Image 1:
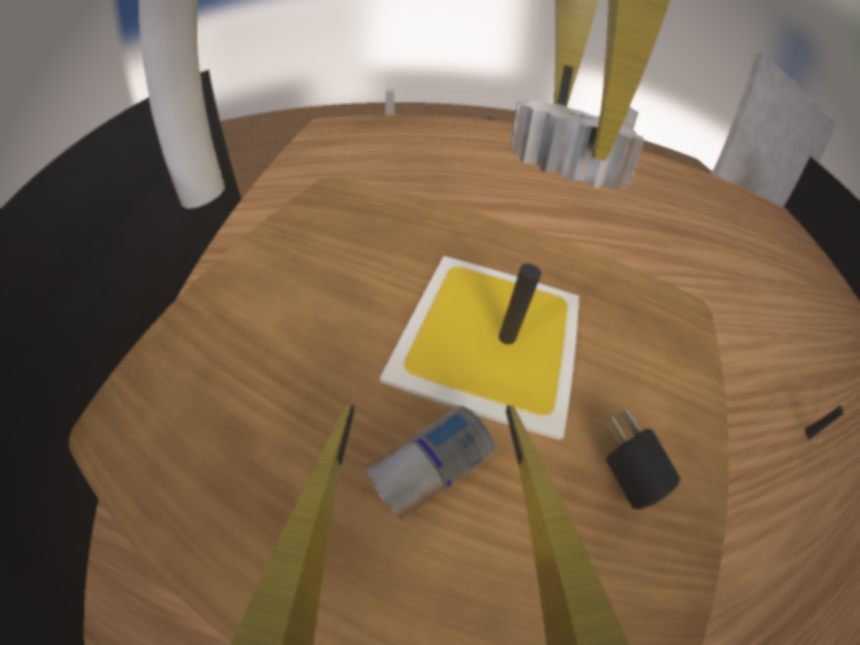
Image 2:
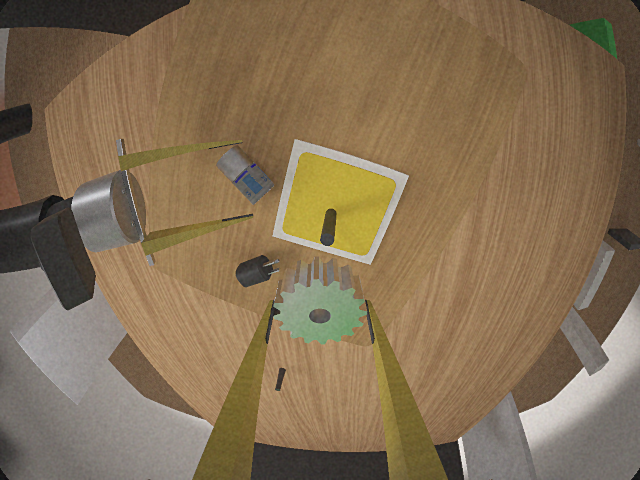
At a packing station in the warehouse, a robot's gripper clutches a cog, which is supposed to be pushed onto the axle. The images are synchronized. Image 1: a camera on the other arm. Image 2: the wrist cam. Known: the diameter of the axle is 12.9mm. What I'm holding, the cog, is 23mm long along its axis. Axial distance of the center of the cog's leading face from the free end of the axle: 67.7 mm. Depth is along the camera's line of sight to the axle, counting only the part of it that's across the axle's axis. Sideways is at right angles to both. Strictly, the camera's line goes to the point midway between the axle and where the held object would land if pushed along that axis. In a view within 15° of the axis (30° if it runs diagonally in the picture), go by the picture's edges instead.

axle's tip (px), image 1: (530, 271)
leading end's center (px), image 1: (571, 162)
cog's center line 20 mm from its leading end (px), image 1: (580, 121)
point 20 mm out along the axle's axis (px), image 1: (539, 243)
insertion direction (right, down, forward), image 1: [-0.04, 0.63, 0.78]
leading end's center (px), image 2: (320, 292)
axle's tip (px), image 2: (327, 239)
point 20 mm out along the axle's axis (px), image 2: (325, 251)
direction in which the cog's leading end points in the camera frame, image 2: [0.00, -0.48, 0.88]
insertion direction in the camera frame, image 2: [0.10, -0.47, 0.88]
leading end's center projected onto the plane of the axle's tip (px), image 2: (327, 243)
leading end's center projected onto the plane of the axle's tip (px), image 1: (536, 271)

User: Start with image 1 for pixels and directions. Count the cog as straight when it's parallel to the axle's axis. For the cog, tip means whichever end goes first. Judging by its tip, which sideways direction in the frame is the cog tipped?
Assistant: Right

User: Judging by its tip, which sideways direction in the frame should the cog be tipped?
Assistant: Left

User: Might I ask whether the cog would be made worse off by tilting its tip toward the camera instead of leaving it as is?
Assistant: Yes

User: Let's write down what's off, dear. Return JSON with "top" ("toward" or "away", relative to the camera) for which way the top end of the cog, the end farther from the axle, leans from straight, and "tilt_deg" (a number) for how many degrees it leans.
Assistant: {"top": "away", "tilt_deg": 5}
